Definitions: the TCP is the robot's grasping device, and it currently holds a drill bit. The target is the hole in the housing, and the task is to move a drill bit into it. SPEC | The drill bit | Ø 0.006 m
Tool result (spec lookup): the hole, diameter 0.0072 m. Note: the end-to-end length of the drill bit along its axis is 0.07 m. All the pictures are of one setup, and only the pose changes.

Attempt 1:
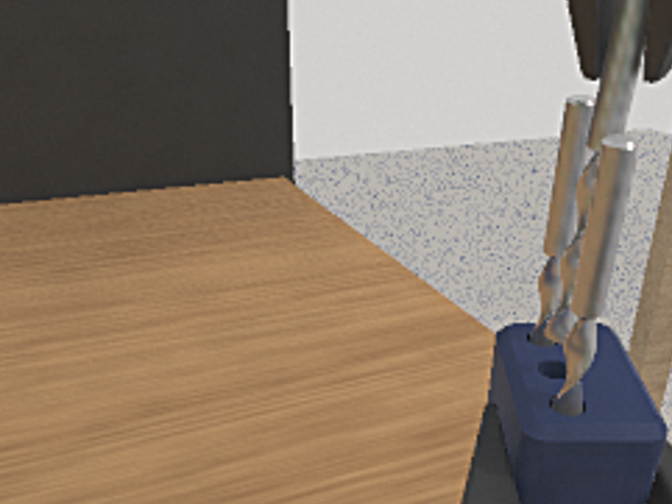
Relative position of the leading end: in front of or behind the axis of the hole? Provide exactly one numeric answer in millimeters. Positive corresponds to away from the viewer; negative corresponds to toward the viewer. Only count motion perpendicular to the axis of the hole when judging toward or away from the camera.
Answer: -1

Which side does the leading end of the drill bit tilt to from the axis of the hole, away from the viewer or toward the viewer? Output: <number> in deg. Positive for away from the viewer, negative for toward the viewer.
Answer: -3

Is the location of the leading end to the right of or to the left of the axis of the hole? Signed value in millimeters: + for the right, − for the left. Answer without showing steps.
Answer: 0

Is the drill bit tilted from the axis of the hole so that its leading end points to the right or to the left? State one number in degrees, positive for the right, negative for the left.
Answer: -2
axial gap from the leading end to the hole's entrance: 8 mm

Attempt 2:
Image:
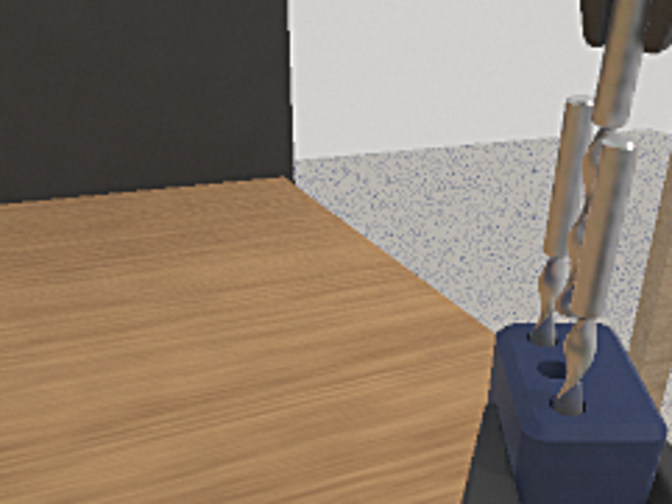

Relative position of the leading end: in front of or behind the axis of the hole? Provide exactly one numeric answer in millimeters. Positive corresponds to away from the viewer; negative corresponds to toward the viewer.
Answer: -2

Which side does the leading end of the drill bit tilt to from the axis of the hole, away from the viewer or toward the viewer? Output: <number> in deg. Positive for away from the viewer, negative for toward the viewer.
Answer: 6

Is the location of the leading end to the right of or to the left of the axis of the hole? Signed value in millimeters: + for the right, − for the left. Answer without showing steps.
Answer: 1

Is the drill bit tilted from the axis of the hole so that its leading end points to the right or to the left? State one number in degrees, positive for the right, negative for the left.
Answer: -1
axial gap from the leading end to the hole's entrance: 15 mm

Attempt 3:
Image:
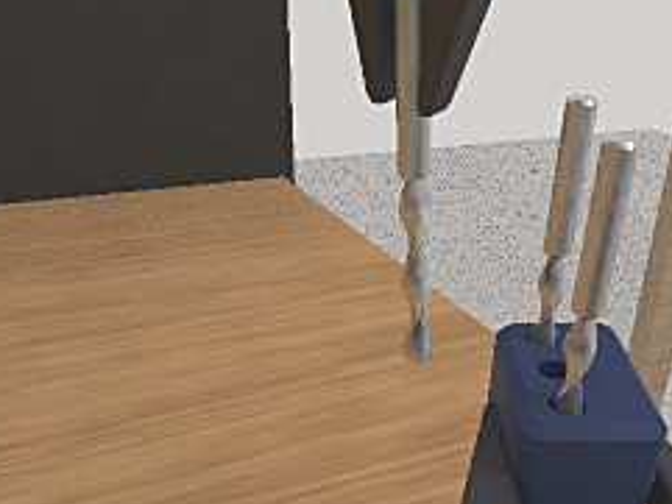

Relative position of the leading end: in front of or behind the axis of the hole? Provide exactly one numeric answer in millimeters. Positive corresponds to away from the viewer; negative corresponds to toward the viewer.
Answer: -7

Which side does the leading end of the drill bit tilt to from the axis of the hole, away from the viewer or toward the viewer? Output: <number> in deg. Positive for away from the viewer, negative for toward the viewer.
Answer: -2

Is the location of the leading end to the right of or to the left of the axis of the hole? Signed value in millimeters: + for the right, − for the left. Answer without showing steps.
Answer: -29

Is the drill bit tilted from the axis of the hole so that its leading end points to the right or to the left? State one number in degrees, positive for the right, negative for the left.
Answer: 3
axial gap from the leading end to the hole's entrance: 4 mm

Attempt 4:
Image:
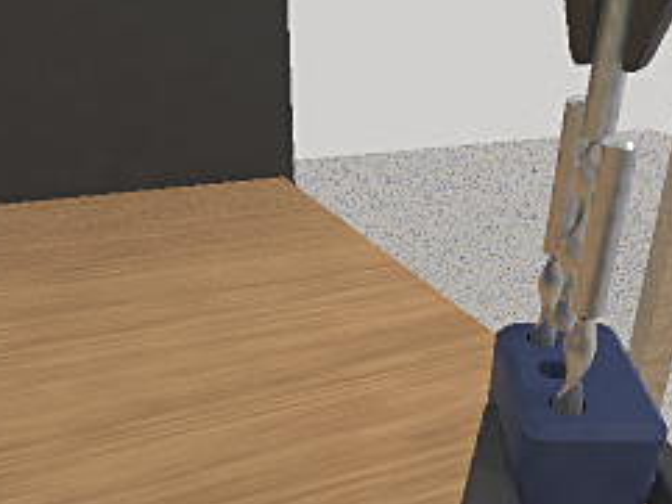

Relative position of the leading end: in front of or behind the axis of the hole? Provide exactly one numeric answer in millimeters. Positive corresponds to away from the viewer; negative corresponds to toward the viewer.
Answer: 0

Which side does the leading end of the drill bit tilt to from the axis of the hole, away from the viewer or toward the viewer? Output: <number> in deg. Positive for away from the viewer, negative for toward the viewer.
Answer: 0

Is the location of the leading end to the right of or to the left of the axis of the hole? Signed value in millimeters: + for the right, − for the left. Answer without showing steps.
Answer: 0

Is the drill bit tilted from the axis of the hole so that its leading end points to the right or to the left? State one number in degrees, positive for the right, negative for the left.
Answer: 0
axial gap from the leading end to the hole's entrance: 10 mm
